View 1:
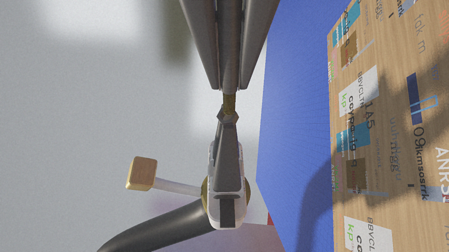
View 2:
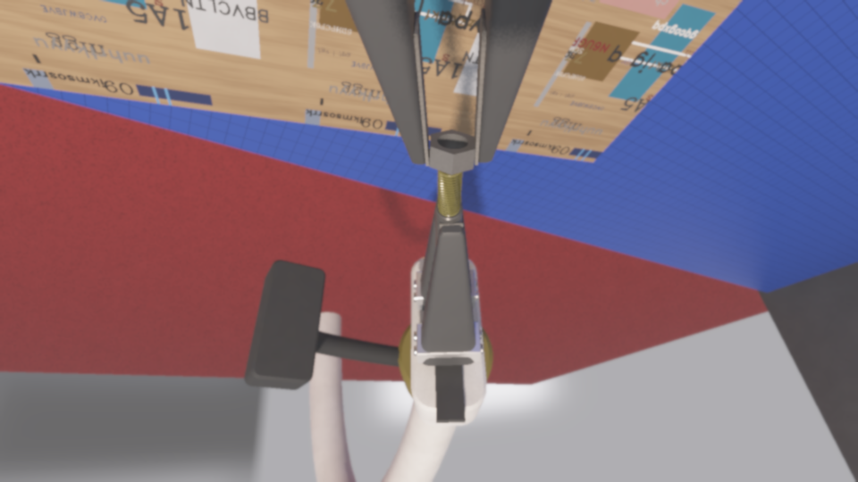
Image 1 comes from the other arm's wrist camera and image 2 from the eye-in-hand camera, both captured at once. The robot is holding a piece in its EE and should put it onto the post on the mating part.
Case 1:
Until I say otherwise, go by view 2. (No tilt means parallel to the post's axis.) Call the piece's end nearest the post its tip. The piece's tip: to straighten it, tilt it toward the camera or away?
Away, by 17°.

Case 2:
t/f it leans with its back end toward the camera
false

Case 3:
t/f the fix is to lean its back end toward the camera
true

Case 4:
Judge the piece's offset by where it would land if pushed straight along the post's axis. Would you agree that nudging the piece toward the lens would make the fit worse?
Yes

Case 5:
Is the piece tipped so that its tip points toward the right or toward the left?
Its tip points toward the left.
